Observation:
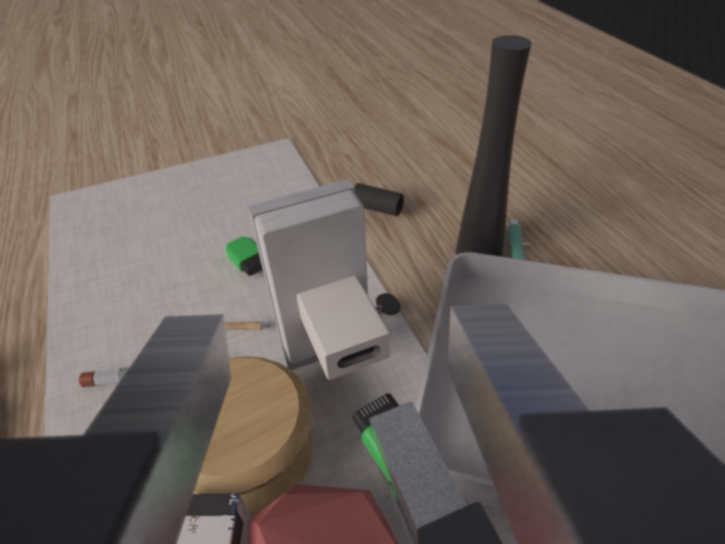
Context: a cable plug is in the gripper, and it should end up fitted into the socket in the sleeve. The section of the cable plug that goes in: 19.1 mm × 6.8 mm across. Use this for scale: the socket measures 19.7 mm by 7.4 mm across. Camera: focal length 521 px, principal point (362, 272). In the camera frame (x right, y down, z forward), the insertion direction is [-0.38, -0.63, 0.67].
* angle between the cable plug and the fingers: 13 deg
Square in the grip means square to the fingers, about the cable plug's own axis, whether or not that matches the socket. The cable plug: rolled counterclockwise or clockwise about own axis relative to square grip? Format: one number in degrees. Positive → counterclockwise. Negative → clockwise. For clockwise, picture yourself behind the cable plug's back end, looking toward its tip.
-3
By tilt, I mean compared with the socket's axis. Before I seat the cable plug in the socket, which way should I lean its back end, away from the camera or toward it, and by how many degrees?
Toward the camera, by 7 degrees.
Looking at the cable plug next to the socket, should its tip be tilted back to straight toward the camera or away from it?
Its tip should be tilted back away from the camera.
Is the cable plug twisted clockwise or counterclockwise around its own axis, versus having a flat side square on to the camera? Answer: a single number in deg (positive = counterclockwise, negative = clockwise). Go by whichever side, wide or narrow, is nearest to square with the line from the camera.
-17
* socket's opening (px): (358, 356)
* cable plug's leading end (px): (371, 405)
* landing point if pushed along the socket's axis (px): (349, 360)
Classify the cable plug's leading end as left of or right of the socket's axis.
left
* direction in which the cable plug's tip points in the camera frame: [-0.54, -0.63, 0.55]
